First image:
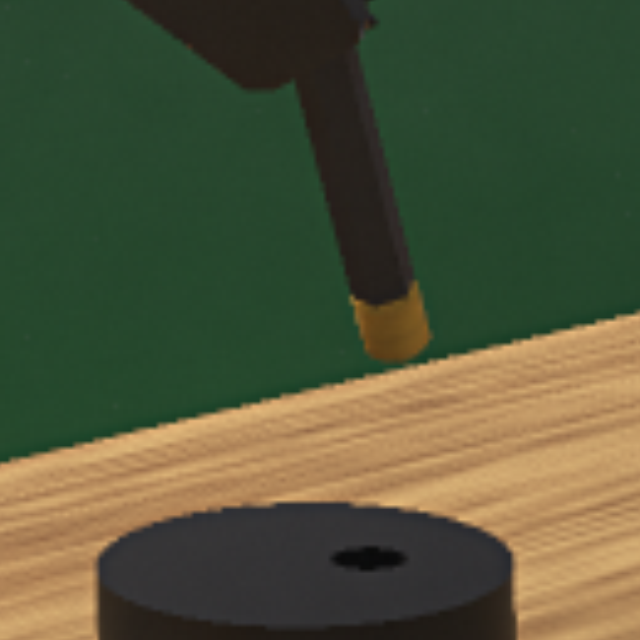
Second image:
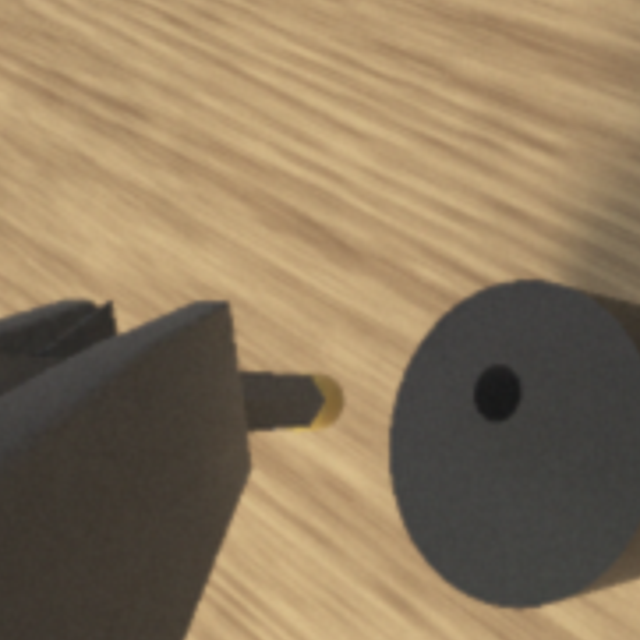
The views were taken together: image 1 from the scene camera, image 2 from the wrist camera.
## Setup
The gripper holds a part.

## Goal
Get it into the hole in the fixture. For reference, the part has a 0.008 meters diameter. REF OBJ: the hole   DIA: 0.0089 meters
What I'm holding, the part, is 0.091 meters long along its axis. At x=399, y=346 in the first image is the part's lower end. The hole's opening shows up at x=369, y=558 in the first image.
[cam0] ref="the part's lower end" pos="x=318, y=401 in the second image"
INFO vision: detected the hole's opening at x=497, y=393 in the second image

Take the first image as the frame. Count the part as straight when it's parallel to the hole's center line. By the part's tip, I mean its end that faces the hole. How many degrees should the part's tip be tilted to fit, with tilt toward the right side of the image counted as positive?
-11°

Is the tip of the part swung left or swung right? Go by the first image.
It's swung right.
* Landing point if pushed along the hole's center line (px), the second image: x=417, y=405

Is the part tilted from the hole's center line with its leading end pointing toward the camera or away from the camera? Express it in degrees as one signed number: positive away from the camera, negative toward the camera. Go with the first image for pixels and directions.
24

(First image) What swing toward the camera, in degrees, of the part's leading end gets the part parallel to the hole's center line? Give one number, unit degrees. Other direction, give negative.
24
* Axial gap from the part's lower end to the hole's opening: 22 mm

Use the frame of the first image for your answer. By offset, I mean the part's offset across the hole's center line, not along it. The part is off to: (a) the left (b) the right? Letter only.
b

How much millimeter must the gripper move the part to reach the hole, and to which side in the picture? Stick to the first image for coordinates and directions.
4 mm to the left
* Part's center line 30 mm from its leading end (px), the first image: x=346, y=143
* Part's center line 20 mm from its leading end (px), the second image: x=264, y=402

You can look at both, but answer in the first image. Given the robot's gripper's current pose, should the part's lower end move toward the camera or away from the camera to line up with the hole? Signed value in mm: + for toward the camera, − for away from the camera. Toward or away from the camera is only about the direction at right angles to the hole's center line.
15

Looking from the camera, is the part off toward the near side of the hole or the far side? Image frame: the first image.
Far side
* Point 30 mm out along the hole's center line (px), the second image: x=363, y=384
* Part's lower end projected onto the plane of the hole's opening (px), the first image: x=402, y=521
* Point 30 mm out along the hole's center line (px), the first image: x=364, y=307
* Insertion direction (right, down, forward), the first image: [0.03, 0.99, 0.16]
